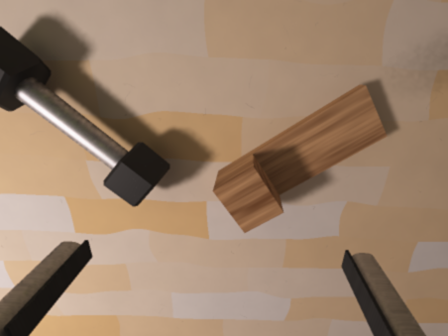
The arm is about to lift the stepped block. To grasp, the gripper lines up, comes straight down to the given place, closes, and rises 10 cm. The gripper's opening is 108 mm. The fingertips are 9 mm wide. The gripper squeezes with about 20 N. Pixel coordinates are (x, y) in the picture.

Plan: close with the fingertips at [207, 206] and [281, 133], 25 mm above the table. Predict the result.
It's held firmly, and lifts cleanly.
